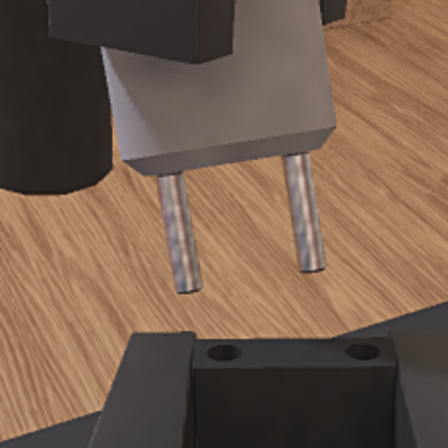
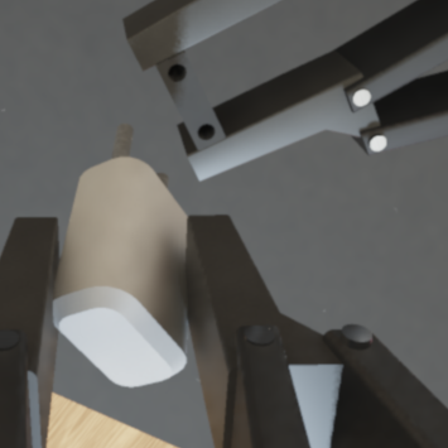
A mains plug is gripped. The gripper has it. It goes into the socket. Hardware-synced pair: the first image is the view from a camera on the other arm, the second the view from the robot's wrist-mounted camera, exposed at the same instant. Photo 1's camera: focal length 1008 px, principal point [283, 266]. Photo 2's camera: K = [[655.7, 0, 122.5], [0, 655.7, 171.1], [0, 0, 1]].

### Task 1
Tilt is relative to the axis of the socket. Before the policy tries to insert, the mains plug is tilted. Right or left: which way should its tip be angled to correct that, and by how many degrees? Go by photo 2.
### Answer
Left, 14 degrees

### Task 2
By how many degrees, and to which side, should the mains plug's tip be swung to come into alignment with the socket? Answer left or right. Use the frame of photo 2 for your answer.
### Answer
14 degrees, left

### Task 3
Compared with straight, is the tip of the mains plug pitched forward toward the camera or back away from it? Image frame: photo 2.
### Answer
The tip is pitched forward toward the camera.

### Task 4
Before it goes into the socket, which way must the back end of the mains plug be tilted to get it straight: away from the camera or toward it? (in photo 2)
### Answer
The back end must be tilted 11° toward the camera.

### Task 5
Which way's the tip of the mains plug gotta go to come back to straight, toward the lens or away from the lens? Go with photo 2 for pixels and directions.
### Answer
Away

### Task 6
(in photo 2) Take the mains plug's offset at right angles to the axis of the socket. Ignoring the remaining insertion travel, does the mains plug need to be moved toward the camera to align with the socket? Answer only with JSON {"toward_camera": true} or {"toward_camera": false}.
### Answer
{"toward_camera": true}

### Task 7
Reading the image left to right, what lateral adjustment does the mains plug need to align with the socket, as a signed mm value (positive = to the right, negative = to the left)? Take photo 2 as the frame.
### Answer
+16.5 mm

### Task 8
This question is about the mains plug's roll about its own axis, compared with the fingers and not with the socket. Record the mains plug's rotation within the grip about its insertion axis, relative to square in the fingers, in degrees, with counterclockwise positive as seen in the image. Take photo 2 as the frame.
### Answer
+32°

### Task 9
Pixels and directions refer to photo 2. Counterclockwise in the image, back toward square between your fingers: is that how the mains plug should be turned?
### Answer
No

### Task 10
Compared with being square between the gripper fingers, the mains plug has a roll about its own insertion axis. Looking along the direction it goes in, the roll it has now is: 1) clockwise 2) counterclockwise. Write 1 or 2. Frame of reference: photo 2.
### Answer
2

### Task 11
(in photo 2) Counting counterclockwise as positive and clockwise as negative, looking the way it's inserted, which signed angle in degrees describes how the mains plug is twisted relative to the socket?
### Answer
4°

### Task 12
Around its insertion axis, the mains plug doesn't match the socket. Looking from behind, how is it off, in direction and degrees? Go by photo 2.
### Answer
Counter-clockwise by 4°
